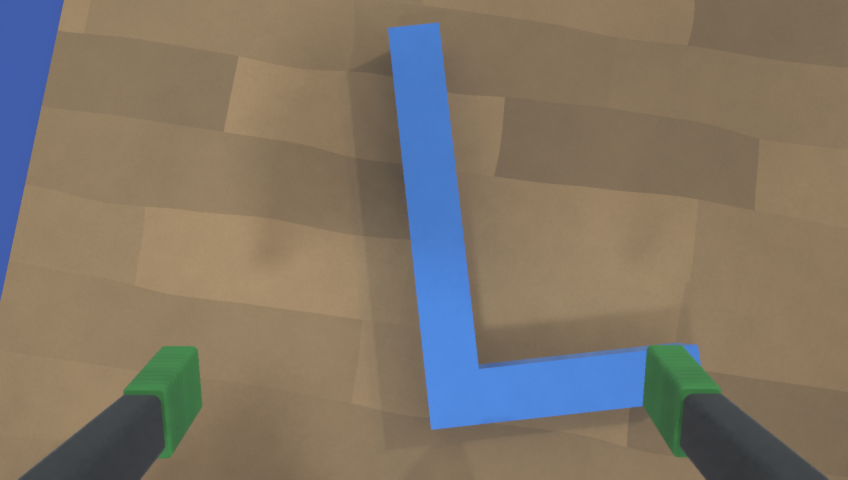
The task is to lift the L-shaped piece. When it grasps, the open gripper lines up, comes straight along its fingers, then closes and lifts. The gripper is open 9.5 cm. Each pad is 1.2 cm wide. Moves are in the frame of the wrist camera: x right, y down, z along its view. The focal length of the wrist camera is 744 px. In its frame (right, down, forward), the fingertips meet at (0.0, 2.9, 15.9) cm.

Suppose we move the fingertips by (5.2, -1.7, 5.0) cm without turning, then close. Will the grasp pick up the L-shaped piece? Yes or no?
No
